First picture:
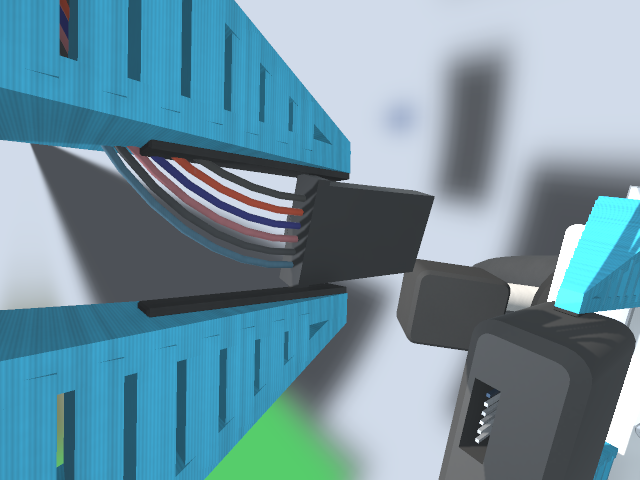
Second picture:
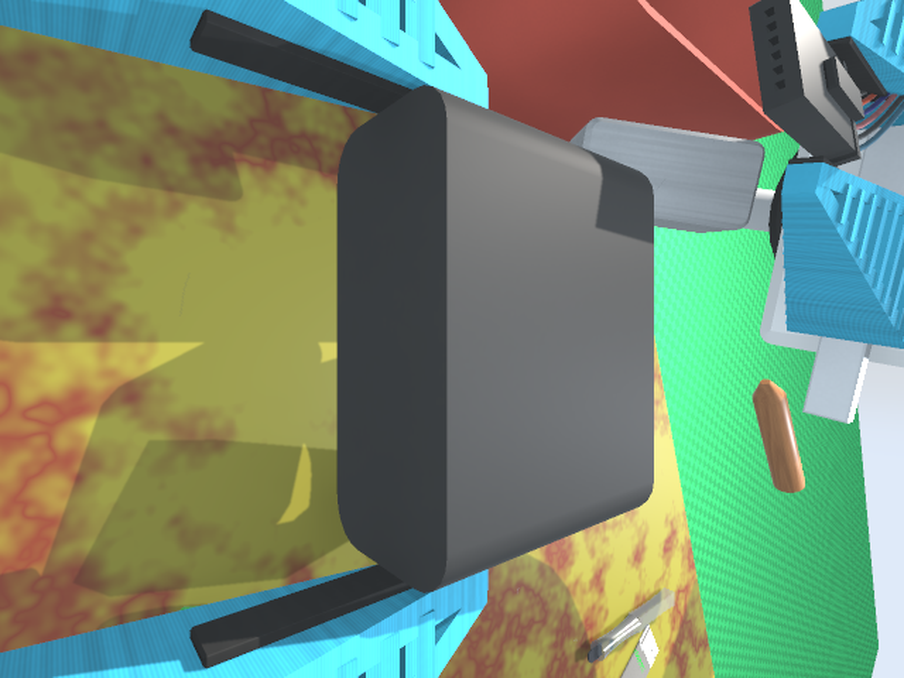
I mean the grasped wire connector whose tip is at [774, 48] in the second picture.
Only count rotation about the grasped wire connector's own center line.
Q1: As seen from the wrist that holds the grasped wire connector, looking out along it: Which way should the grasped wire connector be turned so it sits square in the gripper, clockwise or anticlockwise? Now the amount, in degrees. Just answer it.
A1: anticlockwise, 18°

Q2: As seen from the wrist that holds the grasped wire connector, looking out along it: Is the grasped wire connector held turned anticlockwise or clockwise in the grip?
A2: clockwise

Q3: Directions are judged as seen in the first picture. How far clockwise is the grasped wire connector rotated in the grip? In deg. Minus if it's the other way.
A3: 18

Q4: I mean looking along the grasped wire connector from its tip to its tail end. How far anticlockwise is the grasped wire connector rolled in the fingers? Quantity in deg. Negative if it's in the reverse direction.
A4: 18
